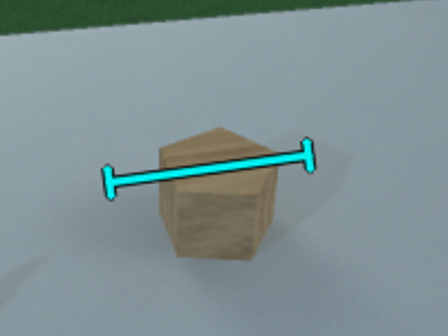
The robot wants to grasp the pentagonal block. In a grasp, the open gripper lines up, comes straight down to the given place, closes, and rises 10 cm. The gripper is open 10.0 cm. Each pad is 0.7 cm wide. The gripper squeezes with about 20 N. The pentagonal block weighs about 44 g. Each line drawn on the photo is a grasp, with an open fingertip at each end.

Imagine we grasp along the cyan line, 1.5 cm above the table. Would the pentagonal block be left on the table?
Yes
